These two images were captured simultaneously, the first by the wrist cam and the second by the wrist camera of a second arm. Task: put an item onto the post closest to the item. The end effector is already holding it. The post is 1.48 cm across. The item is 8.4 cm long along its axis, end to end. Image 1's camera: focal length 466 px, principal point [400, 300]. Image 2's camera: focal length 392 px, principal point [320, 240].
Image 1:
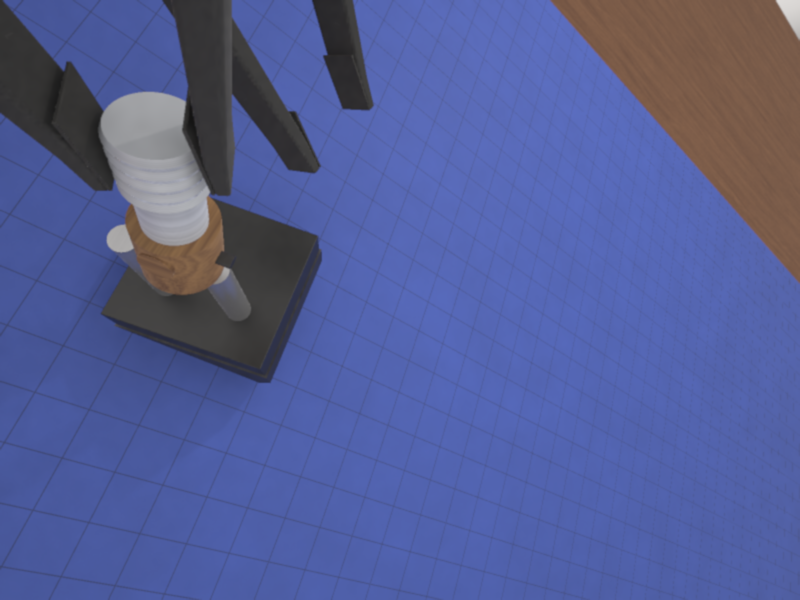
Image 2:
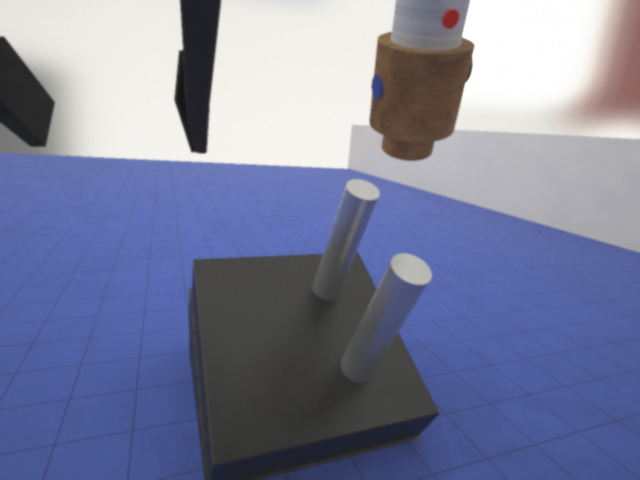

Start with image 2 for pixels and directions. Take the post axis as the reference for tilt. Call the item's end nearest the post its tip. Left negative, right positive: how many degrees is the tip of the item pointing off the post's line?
12°
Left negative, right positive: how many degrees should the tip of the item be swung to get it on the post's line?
-12°
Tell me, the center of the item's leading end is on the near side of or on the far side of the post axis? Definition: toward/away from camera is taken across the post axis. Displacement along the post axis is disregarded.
far side
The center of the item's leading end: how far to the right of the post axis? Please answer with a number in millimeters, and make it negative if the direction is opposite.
10.5
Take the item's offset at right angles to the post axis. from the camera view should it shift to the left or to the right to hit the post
to the left
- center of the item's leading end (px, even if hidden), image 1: [186, 273]
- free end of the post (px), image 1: [213, 270]
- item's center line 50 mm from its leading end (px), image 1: [170, 200]
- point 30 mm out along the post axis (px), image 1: [197, 243]
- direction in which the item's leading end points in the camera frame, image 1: [-0.28, 0.46, 0.85]
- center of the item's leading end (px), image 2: [406, 149]
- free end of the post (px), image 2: [363, 189]
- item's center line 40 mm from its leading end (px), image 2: [425, 38]
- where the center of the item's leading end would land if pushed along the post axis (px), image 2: [388, 192]
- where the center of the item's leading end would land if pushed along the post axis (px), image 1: [199, 289]
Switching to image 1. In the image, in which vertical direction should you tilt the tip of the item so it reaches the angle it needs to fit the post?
Up
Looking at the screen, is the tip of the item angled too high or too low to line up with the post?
Too low
